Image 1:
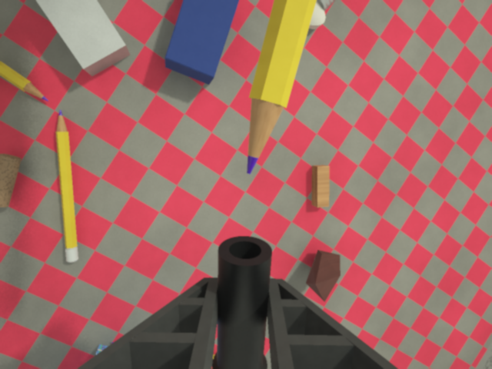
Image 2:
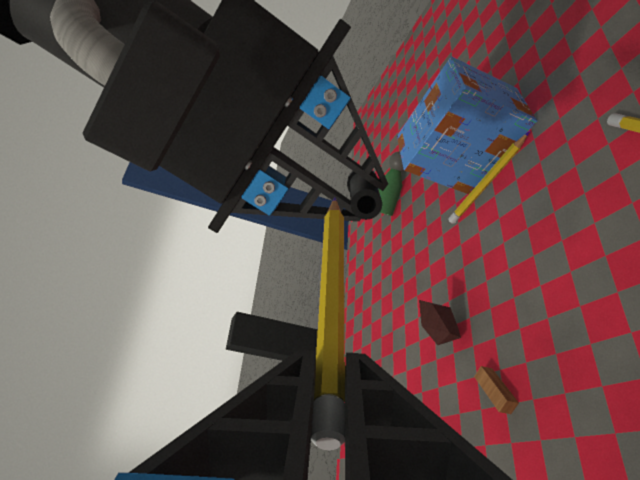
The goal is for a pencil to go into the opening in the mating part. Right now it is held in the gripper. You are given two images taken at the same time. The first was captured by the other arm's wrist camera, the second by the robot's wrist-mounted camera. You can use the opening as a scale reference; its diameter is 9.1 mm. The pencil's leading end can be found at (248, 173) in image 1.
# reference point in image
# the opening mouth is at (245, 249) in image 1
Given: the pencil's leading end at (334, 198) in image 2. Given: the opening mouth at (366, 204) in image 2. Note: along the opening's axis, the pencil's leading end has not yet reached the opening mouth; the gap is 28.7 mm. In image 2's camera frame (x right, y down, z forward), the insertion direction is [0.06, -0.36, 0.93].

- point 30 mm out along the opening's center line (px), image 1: (250, 144)
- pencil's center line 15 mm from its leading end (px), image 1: (269, 95)
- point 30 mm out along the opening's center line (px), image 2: (370, 224)
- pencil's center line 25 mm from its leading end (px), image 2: (333, 234)
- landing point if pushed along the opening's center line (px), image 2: (336, 182)
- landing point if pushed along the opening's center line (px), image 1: (243, 293)
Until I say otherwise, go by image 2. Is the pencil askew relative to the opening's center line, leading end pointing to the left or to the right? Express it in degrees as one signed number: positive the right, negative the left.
-1
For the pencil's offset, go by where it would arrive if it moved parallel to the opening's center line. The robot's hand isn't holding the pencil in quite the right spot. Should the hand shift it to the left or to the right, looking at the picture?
It should shift it to the right.
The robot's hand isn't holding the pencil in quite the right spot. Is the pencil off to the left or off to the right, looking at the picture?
It's off to the left.
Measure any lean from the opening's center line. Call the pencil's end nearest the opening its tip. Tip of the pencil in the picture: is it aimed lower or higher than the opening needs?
higher
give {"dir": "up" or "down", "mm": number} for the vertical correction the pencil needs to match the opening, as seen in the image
{"dir": "down", "mm": 11}
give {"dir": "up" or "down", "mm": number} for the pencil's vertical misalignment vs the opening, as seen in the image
{"dir": "up", "mm": 11}
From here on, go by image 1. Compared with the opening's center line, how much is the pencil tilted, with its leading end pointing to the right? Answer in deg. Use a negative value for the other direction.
-12
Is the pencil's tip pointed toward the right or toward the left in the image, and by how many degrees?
Toward the left, 12°
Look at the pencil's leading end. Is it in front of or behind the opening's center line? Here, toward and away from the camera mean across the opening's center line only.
in front
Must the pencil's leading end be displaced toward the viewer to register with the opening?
no
